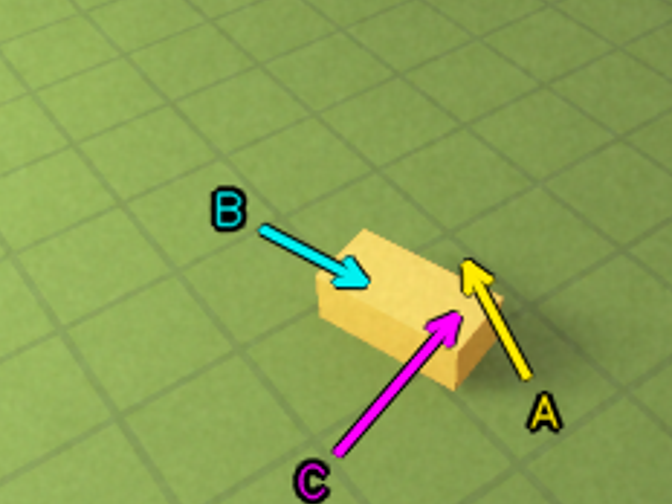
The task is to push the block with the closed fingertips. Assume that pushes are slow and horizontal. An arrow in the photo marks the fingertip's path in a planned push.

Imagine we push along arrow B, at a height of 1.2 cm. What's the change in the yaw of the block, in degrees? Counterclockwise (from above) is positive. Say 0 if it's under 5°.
0
